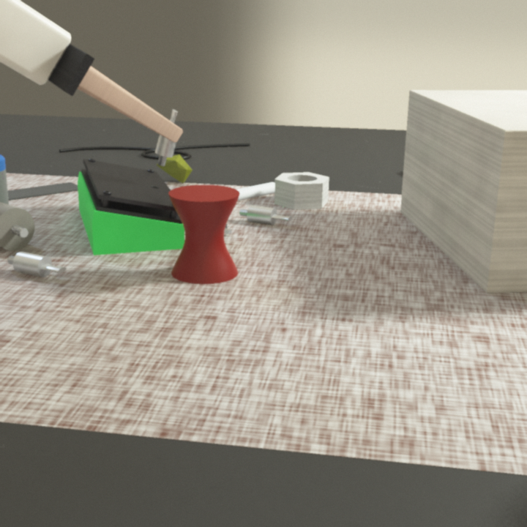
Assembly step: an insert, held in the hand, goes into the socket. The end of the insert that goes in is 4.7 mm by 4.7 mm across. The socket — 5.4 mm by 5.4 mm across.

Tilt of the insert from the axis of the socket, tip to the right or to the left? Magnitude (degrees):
Left, 3°

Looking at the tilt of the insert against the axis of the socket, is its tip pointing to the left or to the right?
Left

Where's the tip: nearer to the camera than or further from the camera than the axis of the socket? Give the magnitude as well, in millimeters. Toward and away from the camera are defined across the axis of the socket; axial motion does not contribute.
Can't tell exactly from this view: somewhere between 7.0 mm nearer and 8.0 mm further. I'd look again from closer, or from another side.

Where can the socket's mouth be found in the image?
(154, 187)

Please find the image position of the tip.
(161, 164)

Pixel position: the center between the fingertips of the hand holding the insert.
(172, 132)

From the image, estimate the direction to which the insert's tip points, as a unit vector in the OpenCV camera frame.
[-0.28, 0.90, 0.32]

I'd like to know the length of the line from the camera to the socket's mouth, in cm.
57.7 cm

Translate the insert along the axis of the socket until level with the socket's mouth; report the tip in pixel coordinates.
(156, 187)

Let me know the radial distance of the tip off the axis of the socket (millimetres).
1.2 mm
